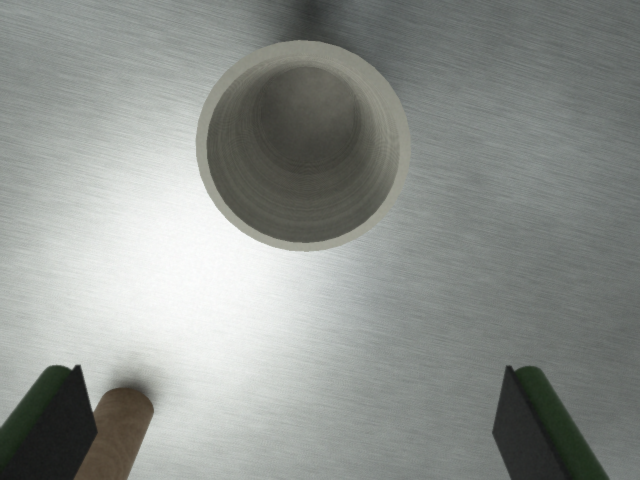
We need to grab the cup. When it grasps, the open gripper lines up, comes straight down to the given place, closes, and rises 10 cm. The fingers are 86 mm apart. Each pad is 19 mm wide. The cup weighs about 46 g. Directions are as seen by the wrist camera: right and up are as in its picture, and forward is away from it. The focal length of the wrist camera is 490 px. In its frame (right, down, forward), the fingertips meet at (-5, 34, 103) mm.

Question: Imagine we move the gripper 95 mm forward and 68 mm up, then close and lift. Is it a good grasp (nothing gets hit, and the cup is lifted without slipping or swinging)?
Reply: Yes.

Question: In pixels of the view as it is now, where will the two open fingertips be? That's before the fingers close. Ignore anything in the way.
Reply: (199, 155) and (412, 156)

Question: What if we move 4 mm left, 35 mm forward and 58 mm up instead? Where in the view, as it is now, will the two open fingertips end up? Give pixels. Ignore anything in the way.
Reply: (134, 153) and (438, 154)

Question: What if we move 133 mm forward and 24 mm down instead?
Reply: (219, 360) and (398, 360)

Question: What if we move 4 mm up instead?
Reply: (90, 378) and (498, 379)

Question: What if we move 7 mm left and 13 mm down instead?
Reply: (58, 463) and (467, 463)

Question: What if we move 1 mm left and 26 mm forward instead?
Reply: (133, 366) and (458, 367)

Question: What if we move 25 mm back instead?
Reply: (18, 449) and (553, 449)
